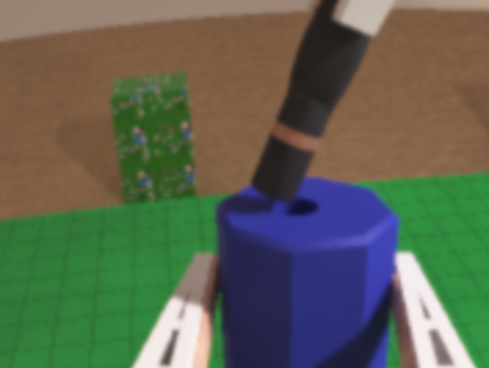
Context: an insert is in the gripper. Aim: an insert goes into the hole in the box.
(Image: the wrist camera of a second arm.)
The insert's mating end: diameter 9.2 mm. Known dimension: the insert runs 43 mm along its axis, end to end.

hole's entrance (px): [294, 206]
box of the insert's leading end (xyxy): [250, 182, 293, 202]
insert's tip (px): [272, 192]
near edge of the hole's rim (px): [295, 215]
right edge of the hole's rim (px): [319, 206]
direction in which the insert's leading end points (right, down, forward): [-0.38, 0.85, 0.35]
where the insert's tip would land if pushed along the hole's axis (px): [272, 207]

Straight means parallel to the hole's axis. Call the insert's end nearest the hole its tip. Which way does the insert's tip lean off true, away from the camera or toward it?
Toward

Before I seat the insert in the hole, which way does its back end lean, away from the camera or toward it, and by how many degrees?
Away from the camera, by 6 degrees.

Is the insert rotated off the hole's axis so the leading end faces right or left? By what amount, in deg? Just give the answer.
left, 22°

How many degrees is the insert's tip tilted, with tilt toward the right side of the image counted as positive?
-22°

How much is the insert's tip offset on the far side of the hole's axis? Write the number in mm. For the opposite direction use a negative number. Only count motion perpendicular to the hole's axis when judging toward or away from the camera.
0
